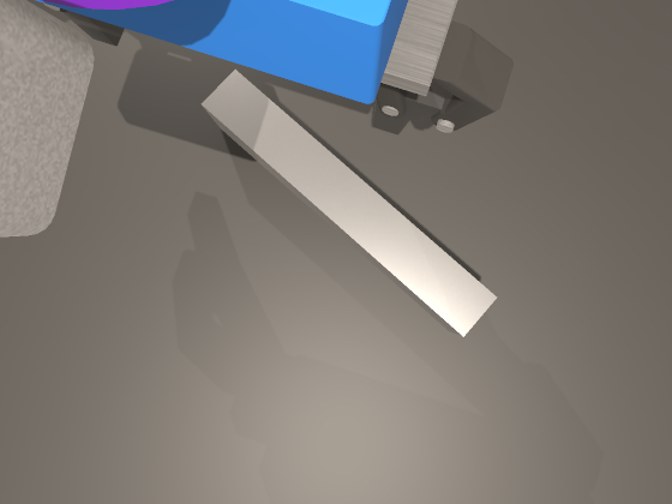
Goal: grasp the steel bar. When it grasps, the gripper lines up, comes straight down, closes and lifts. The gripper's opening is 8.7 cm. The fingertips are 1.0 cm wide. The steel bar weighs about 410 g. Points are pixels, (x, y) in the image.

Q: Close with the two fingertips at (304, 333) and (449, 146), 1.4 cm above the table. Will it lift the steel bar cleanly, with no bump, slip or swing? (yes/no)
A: yes
